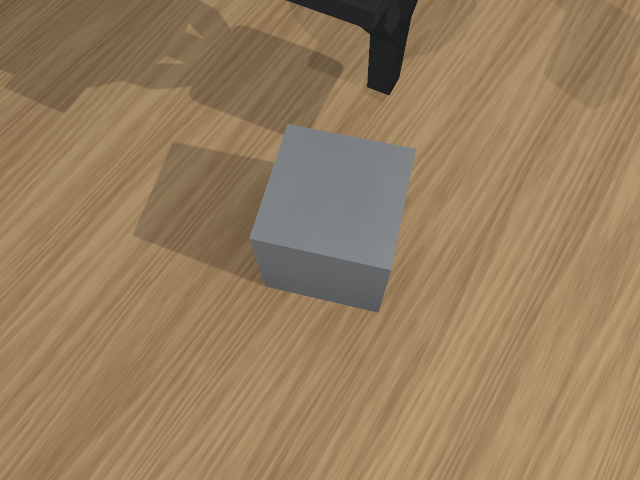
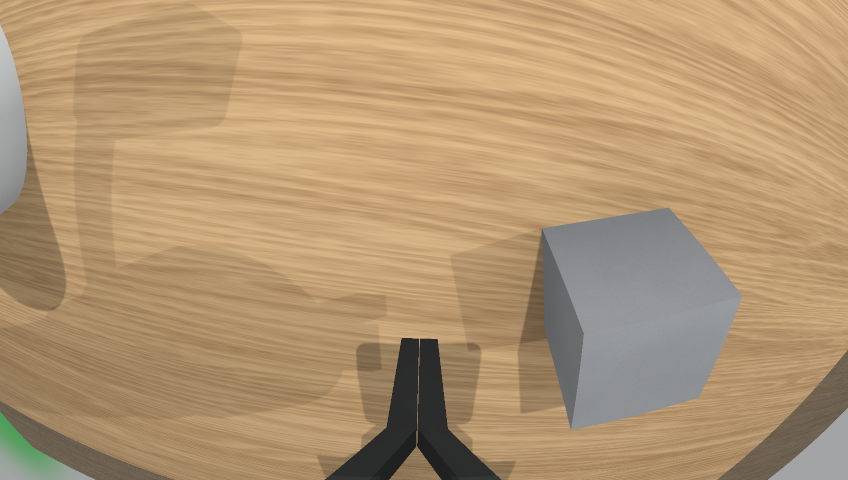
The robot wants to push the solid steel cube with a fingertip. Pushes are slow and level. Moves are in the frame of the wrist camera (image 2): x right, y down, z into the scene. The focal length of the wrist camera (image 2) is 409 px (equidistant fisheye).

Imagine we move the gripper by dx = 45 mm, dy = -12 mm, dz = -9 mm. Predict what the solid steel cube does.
It slides, and turns clockwise by about 15° (seen from above).

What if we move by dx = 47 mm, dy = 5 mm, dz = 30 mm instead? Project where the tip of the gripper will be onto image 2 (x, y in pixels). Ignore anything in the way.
[550, 337]

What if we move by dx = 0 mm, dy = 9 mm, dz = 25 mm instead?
[421, 357]

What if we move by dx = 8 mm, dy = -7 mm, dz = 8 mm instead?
[447, 318]

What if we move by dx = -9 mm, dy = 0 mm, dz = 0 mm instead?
[384, 349]

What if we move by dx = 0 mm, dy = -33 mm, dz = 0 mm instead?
[419, 230]
